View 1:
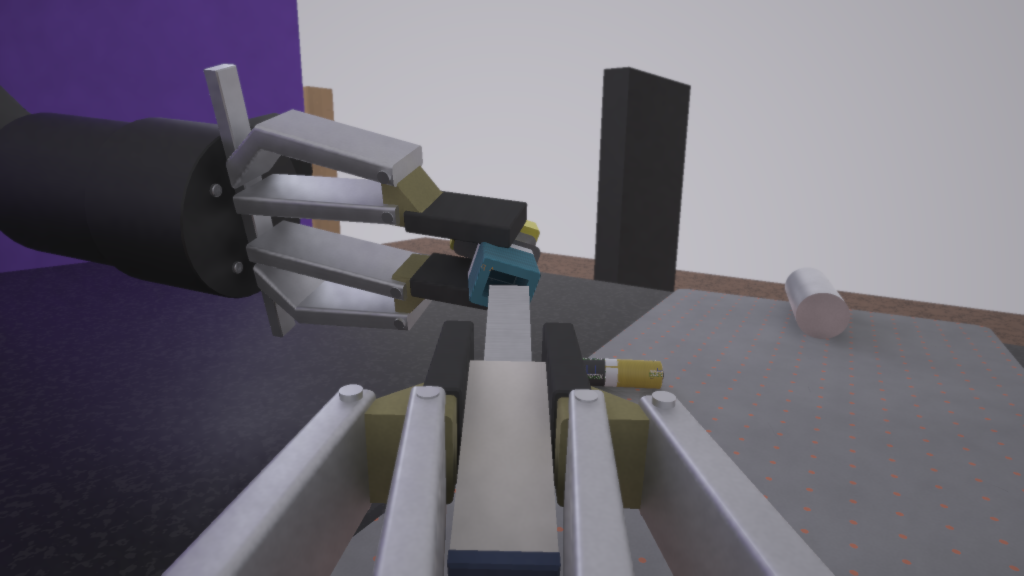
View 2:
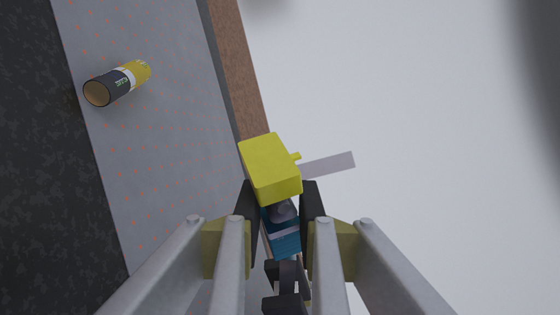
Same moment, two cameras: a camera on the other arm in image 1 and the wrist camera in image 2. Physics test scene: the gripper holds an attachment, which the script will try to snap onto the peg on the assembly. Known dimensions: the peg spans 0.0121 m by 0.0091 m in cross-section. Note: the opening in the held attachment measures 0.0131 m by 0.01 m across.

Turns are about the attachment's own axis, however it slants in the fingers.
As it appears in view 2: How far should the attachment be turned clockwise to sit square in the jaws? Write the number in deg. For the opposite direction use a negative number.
19
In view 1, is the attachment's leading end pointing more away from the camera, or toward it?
toward
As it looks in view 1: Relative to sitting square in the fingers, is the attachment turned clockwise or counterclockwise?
clockwise
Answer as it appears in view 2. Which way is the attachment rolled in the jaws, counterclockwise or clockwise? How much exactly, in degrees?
counterclockwise, 19 degrees
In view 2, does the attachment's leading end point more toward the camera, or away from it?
away
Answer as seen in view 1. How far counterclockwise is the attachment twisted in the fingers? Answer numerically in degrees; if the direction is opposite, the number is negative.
-19
